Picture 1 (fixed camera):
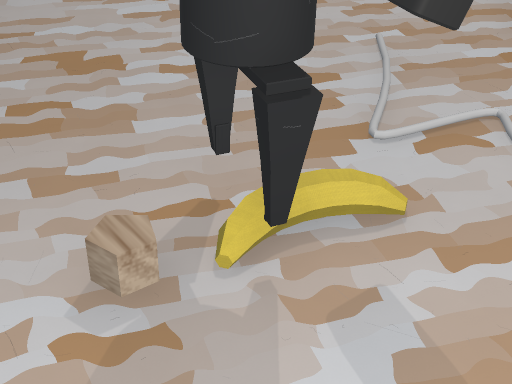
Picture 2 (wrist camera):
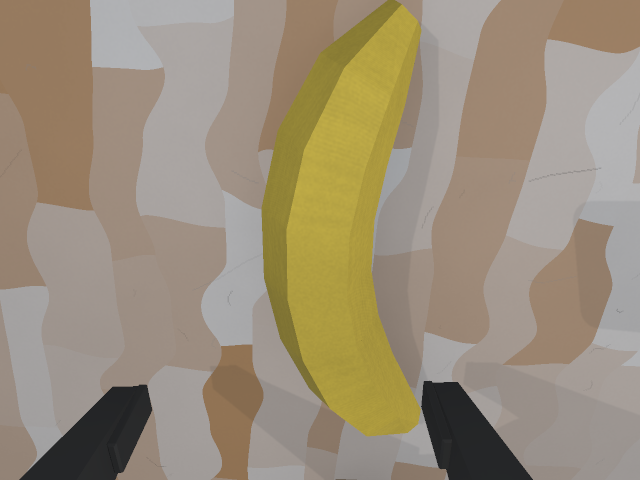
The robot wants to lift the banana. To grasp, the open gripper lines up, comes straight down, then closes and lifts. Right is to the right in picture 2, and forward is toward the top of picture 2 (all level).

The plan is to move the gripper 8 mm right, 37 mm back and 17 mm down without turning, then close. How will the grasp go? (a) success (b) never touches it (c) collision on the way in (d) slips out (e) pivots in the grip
b
